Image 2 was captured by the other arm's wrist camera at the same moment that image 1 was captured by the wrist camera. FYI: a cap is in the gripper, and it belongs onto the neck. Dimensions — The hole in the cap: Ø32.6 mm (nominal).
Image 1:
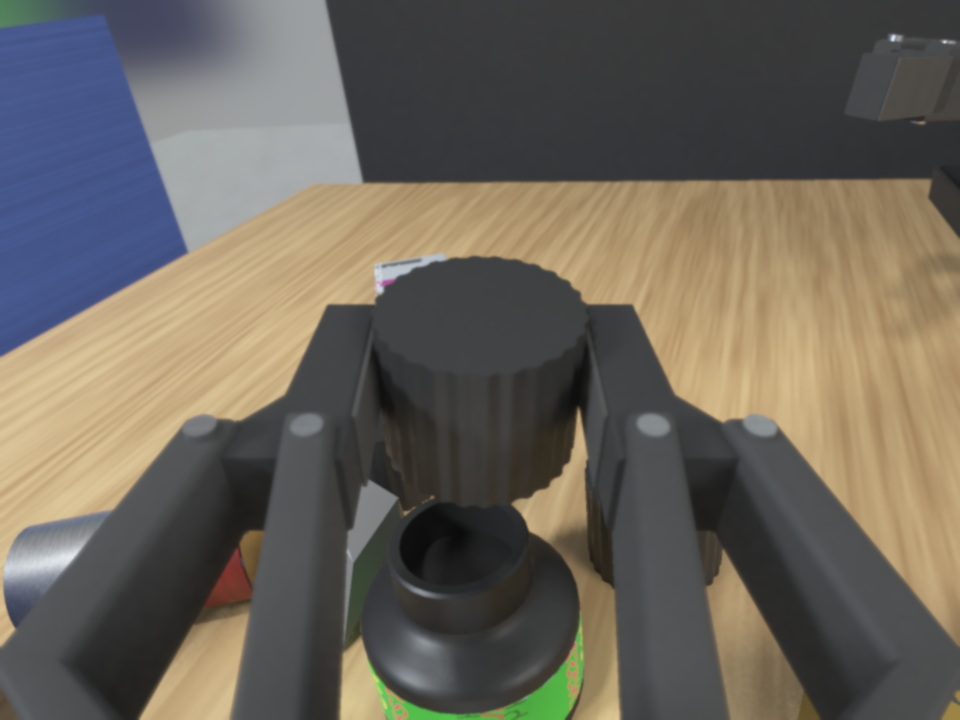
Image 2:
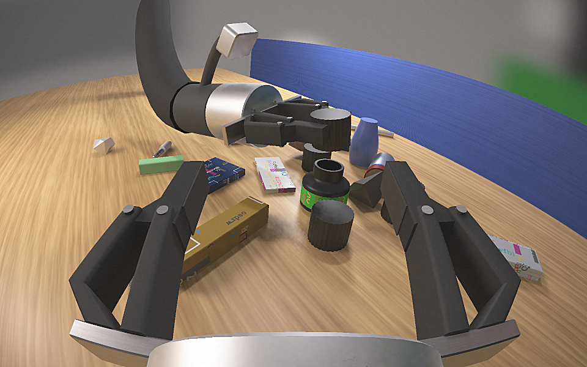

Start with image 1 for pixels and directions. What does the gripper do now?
Tilt the cap's back end 6° left and 8° away from the camera, pivoting on its leading end. Shift the cap 8 mm left and 1 mm toward the camera. Then push it straight on.
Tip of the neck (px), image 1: [457, 538]
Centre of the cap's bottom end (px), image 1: [479, 434]
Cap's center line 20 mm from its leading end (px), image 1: [479, 355]
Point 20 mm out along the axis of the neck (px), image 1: [444, 467]
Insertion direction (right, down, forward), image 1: [0.12, 0.86, 0.50]
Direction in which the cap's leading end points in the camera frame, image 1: [0.00, 0.79, 0.61]
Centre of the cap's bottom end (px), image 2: [331, 143]
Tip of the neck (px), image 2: [329, 164]
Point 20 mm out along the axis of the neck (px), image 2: [332, 146]
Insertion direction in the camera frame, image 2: [-0.10, 0.87, 0.48]
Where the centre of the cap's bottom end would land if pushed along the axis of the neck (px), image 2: [327, 167]
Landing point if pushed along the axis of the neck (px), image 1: [493, 528]

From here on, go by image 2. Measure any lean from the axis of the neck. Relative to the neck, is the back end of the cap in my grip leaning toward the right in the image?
No

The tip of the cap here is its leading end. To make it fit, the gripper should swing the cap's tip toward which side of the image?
Left
